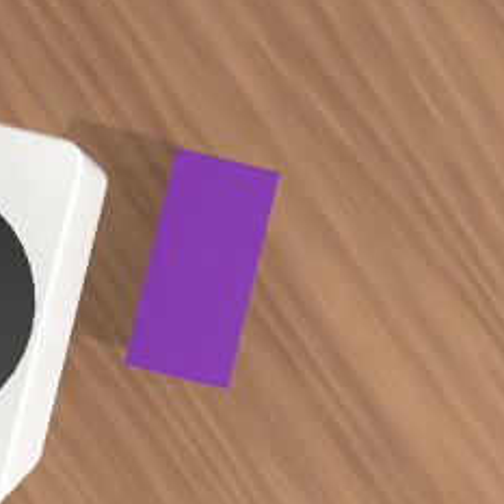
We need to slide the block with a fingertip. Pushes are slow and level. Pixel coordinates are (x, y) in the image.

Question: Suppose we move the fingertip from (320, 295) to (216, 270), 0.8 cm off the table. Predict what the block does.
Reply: It slides along with almost no turn.
